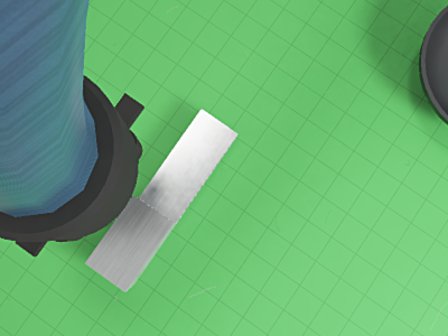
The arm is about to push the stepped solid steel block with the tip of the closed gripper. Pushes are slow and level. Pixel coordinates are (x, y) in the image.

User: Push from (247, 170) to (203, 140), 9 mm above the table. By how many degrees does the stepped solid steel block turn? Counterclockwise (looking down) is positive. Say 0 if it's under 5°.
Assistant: 16
